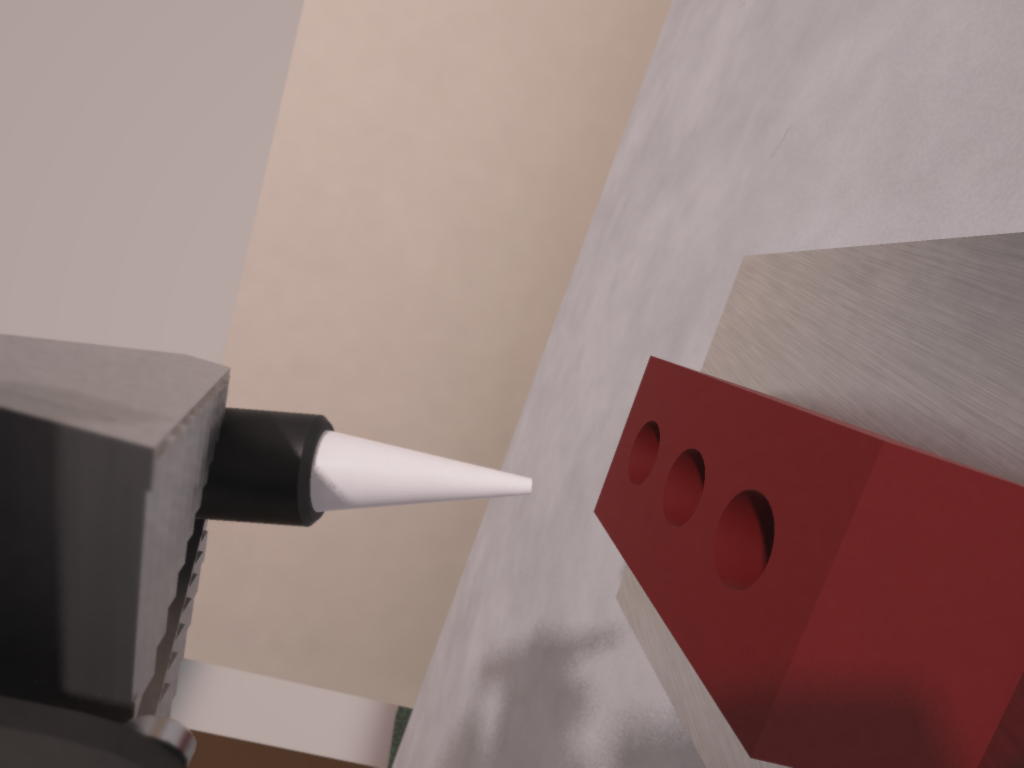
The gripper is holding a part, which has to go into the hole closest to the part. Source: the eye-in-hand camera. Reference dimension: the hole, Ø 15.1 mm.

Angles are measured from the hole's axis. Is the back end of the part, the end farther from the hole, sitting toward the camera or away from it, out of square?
Away from it
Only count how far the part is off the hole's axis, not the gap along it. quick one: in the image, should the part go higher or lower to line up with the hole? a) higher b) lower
a
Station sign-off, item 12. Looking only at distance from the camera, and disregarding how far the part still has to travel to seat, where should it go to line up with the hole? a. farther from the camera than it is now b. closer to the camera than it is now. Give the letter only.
b
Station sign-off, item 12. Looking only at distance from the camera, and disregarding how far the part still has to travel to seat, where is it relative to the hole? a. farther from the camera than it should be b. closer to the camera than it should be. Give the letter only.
a
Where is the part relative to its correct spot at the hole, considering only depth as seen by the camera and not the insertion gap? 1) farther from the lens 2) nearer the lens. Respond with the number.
1
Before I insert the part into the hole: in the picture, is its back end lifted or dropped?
Dropped
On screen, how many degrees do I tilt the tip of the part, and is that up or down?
12°, down
